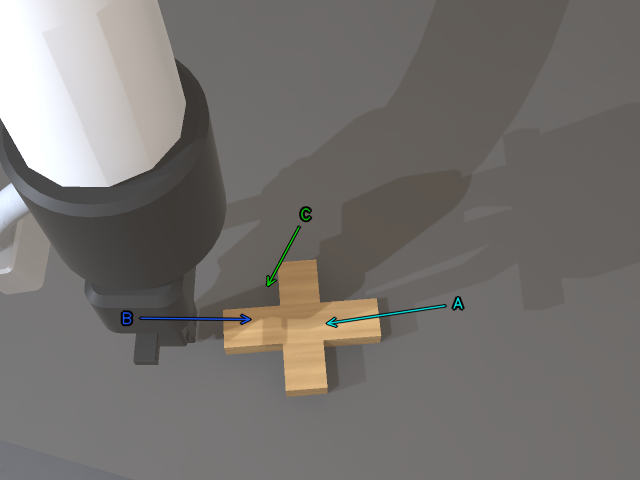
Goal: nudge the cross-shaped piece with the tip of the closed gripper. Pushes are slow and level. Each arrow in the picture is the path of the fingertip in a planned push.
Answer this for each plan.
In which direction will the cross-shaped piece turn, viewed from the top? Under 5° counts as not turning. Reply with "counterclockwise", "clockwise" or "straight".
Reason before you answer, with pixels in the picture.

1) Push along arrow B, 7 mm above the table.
Center of mass: (301, 326)
Path: (140, 318) to (249, 319)
Looking along the push, its line passes 3 mm left of the center of mass.
That leaves almost no lever to turn it.
Answer: straight
